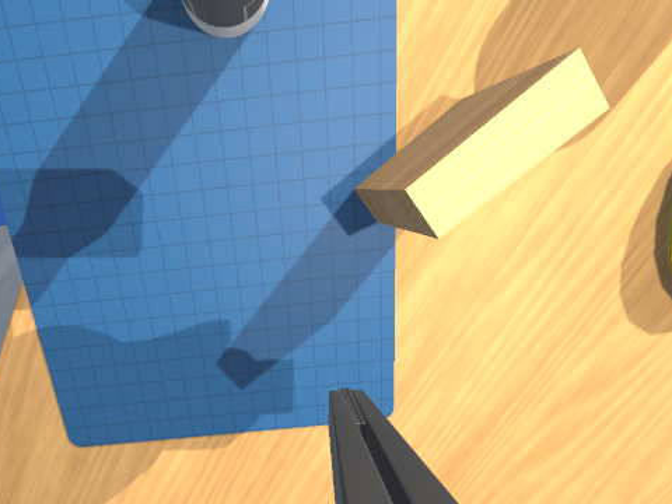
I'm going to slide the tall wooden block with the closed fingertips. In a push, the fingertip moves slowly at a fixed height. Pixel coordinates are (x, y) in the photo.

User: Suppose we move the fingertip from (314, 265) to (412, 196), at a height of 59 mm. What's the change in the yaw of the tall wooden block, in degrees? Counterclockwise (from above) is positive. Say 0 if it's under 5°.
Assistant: 0

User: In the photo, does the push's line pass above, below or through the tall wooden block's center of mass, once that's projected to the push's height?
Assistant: Through it

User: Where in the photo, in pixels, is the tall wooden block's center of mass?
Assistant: (451, 158)

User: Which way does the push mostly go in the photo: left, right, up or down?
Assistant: right
